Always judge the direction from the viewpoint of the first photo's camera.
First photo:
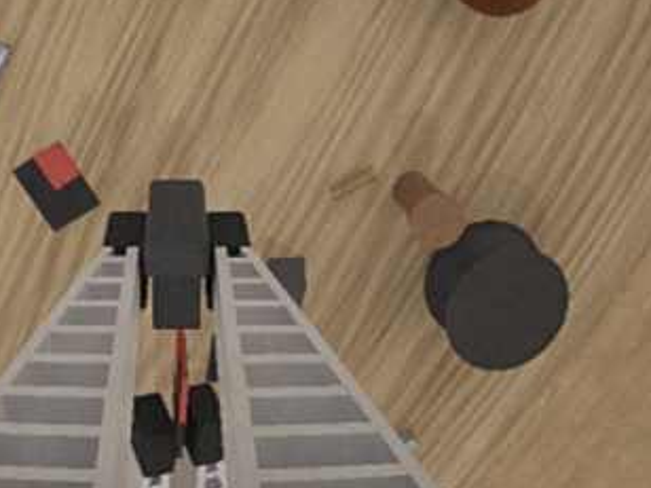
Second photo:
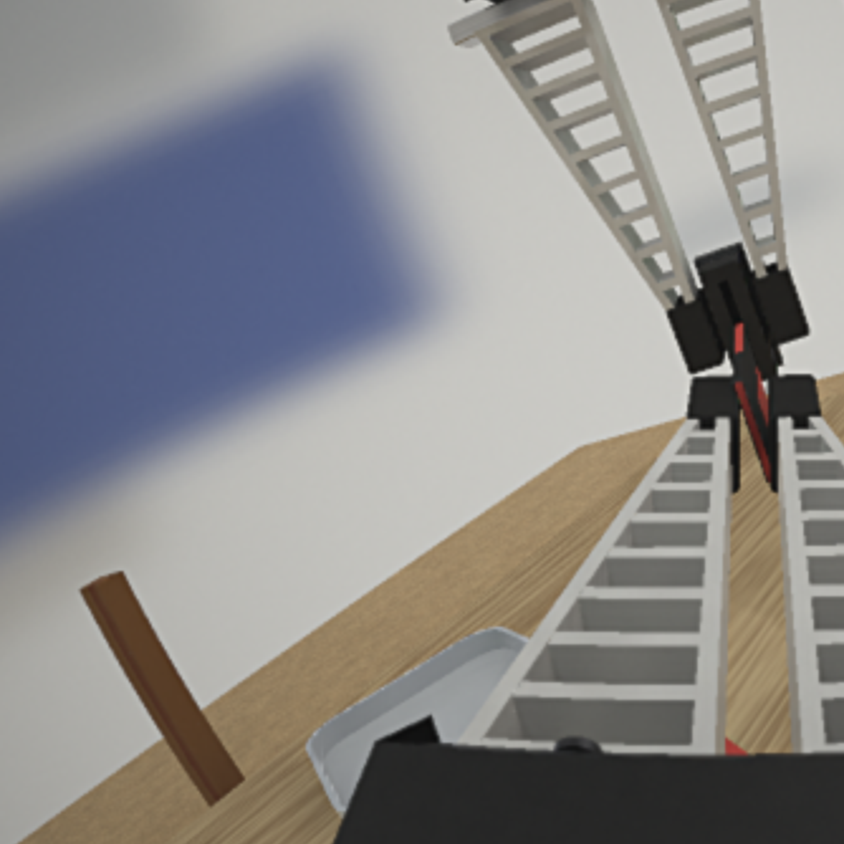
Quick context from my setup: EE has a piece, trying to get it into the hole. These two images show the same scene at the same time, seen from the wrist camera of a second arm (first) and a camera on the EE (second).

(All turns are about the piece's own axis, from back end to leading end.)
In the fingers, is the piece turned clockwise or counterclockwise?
clockwise
